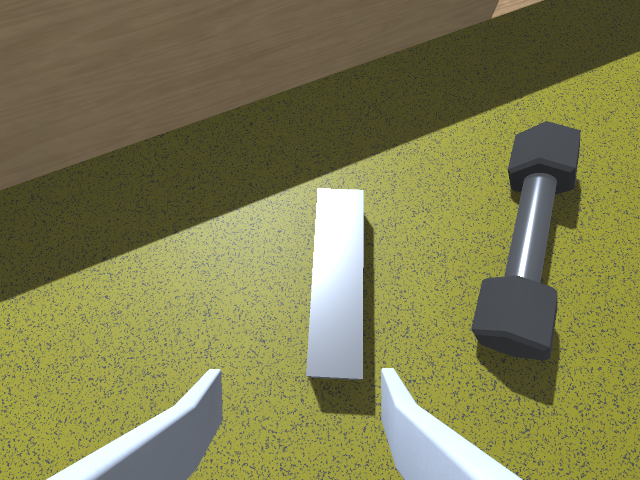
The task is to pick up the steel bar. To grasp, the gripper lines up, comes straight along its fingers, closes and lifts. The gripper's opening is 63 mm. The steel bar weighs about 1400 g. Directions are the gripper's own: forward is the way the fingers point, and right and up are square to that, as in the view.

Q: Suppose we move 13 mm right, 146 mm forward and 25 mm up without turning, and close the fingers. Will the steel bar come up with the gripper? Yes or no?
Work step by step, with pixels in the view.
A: Open fingertips: [289, 278] and [368, 278]
Their height above the table: 11 mm
Way in: clear.
The fingers overlap it by 28 mm from their tips.
Width at the pads: 37 mm
Once gripped, the pads press on it head-on.
Weight: about 1400 g
Center of mass: [337, 279]
The pads can hold that.
Answer: Yes

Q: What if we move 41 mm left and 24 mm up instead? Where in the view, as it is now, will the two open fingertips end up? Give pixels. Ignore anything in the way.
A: [116, 335] and [275, 334]

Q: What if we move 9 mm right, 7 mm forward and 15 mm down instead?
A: [249, 423] and [400, 422]

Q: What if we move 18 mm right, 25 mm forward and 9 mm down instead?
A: [277, 388] and [412, 388]

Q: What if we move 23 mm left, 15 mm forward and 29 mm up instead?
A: [177, 314] and [322, 313]
